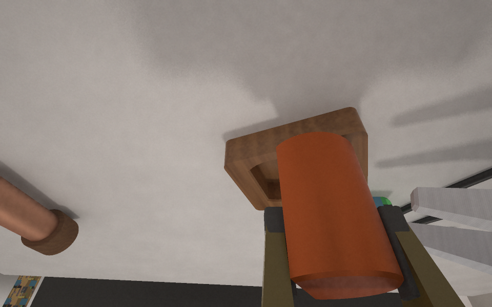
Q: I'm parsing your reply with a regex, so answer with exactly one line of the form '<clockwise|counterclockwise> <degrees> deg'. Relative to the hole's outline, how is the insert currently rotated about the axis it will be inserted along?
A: counterclockwise 2 deg
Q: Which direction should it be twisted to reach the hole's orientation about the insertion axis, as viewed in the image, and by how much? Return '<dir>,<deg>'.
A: clockwise,2
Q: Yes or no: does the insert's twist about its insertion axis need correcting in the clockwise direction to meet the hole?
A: Yes
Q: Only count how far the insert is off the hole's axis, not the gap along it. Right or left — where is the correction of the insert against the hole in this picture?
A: Left
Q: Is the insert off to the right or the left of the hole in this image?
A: The right
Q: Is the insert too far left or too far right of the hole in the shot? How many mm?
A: Right, 16.0 mm
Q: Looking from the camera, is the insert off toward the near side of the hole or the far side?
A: Near side
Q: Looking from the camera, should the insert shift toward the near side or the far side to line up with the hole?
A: Far side
